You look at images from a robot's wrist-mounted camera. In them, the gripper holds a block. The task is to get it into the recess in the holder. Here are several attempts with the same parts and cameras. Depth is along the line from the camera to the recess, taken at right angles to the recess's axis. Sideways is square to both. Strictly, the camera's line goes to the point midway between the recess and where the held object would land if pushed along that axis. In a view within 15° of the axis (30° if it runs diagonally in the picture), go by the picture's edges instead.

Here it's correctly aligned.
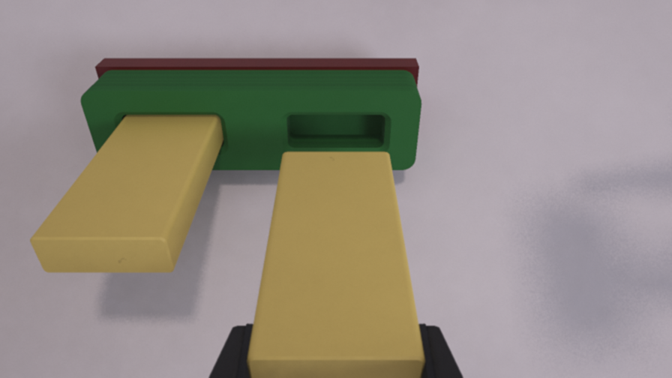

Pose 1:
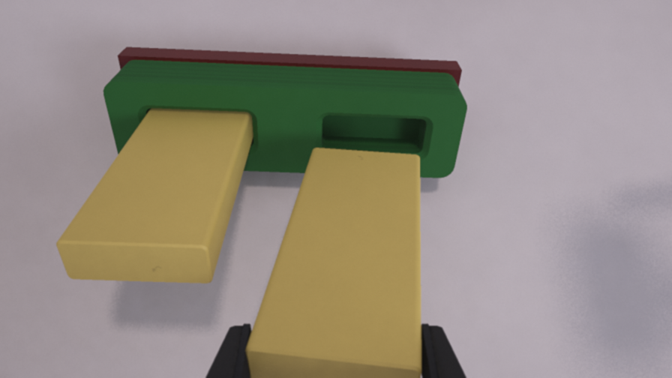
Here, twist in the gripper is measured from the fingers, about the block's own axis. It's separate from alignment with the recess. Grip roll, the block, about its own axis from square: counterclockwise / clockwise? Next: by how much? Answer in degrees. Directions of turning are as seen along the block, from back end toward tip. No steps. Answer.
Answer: 0 deg
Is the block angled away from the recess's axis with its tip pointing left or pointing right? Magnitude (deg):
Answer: Right, 8 deg
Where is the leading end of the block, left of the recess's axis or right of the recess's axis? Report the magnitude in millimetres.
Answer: Left, 3.9 mm
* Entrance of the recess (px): (373, 137)
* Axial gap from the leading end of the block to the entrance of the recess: 14.0 mm

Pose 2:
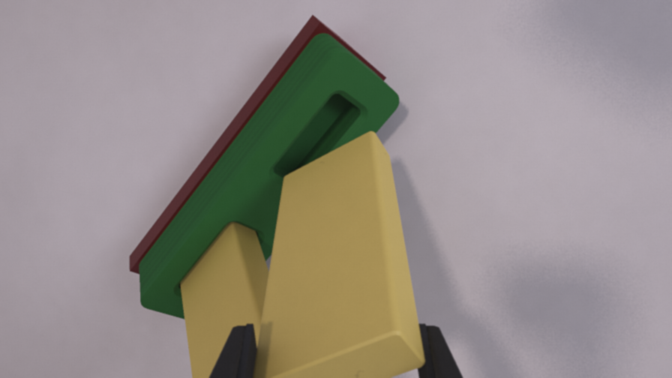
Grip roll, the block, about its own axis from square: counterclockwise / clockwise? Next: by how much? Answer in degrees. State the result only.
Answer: Counterclockwise, 31 deg
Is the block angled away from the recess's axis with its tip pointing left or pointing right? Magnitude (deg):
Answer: Right, 17 deg
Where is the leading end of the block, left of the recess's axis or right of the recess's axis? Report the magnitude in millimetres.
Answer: Right, 0.7 mm
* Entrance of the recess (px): (318, 144)
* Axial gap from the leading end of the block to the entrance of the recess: 13.6 mm

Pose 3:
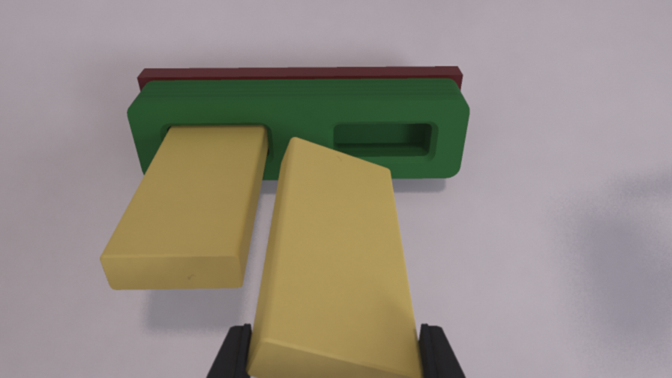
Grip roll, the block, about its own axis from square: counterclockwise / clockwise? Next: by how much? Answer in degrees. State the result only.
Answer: Clockwise, 21 deg
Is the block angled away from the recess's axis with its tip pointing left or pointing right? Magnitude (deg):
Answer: Right, 1 deg
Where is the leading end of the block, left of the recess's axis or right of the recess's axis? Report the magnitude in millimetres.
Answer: Left, 17.0 mm
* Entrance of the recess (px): (382, 143)
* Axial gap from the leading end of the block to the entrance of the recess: 20.2 mm

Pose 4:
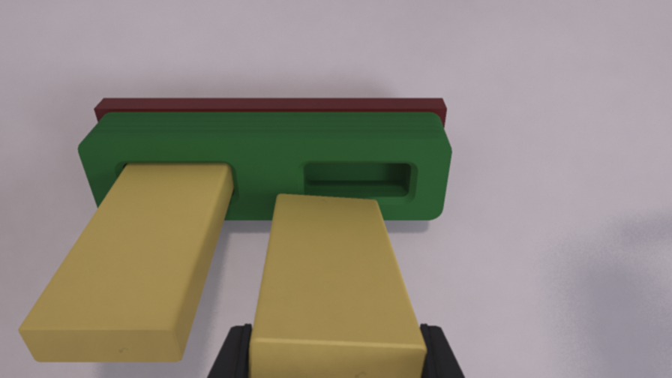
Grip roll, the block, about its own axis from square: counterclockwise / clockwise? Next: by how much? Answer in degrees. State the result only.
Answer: Clockwise, 5 deg
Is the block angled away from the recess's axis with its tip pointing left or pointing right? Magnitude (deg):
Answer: Left, 3 deg
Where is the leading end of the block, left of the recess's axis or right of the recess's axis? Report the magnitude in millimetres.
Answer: Left, 10.6 mm
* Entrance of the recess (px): (357, 183)
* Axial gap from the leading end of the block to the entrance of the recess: 1.9 mm

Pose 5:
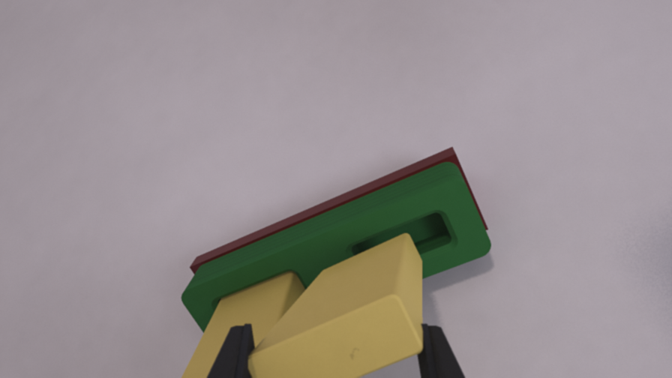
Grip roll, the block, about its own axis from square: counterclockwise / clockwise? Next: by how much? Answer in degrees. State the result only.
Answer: Counterclockwise, 26 deg
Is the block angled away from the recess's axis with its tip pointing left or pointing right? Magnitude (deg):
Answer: Right, 4 deg
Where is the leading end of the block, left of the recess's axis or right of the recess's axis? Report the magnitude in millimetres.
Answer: Left, 11.1 mm
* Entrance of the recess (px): (401, 246)
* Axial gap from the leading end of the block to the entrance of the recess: 11.1 mm

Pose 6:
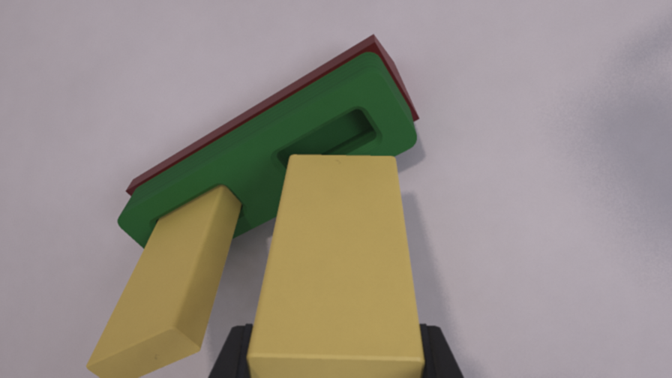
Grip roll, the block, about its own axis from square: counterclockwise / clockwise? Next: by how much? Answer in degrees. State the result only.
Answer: 0 deg
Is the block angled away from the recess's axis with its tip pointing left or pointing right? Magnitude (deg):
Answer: Right, 1 deg
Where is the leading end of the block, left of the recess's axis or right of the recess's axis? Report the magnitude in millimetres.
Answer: Right, 5.9 mm
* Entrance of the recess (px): (325, 148)
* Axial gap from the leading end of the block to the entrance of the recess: 15.5 mm

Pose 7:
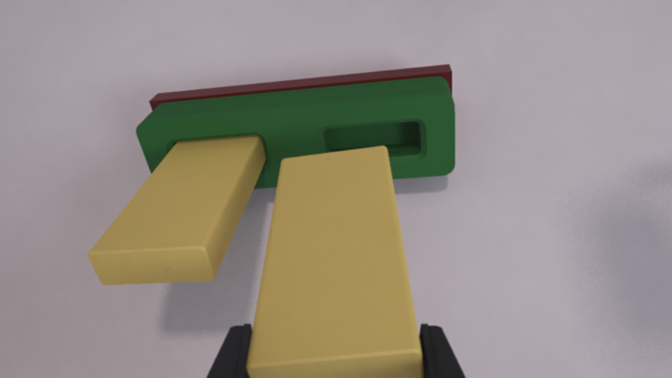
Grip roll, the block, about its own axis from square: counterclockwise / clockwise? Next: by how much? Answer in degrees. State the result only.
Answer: Counterclockwise, 9 deg
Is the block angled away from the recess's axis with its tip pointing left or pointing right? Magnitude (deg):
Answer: Left, 5 deg
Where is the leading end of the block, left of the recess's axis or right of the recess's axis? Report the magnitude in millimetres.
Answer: Left, 11.7 mm
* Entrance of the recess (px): (372, 144)
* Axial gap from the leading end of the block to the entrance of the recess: 24.4 mm
